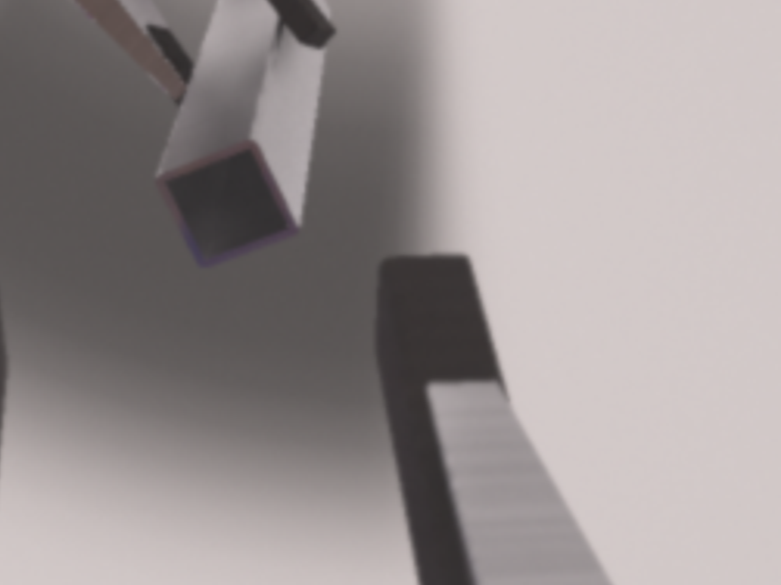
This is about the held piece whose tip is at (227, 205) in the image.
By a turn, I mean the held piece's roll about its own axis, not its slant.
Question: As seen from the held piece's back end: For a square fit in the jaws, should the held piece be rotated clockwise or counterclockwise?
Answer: Clockwise

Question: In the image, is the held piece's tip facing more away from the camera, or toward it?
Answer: Toward

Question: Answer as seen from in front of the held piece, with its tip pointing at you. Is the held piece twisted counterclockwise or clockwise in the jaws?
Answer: Clockwise

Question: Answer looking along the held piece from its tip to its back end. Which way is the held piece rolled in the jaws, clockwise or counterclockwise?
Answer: Clockwise

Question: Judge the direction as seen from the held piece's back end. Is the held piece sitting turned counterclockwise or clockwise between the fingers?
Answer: Counterclockwise
